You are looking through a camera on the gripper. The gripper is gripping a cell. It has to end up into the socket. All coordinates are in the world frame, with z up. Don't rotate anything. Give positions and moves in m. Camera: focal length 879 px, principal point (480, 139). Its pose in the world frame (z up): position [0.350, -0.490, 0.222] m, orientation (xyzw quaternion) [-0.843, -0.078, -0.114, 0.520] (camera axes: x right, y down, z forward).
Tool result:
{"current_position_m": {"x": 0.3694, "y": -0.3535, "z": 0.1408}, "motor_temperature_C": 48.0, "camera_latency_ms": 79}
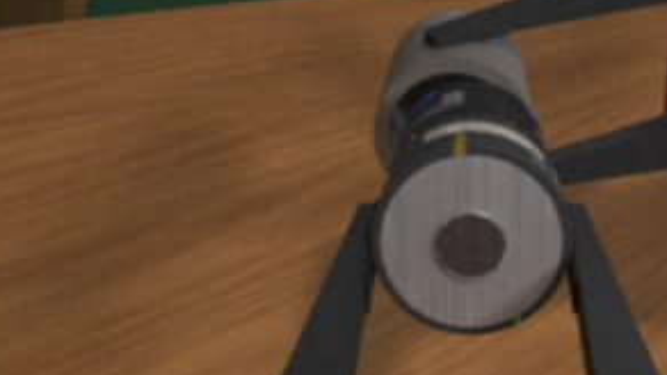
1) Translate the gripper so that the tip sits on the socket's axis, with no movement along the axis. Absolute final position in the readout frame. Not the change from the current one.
{"x": 0.3660, "y": -0.3539, "z": 0.1358}
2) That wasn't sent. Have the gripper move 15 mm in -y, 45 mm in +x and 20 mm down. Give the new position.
{"x": 0.4144, "y": -0.3685, "z": 0.1208}
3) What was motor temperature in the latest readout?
48.0 C
